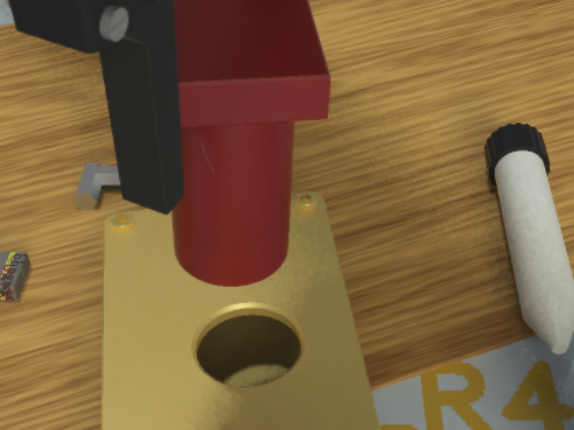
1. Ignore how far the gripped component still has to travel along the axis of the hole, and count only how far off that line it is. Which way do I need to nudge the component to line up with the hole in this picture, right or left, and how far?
Right, 1.5 mm
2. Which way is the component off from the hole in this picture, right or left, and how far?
Left, 1.5 mm
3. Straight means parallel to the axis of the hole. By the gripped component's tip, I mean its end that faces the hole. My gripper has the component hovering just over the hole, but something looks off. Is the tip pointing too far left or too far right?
Too far left.
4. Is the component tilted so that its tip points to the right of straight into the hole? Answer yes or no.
no
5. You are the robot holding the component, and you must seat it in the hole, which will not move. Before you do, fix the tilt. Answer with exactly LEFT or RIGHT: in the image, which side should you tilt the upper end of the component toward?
LEFT
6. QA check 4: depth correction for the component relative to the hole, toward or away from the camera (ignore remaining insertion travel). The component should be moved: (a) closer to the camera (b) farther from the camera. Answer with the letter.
b
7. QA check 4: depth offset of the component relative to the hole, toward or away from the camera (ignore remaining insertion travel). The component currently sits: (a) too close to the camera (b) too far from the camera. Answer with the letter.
a
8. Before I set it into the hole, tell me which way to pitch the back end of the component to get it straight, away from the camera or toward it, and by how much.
Away from the camera by 2.9°
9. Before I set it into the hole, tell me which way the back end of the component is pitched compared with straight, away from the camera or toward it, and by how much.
Toward the camera by 2.9°
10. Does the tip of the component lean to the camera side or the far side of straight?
It leans to the far side, by 2.9°.
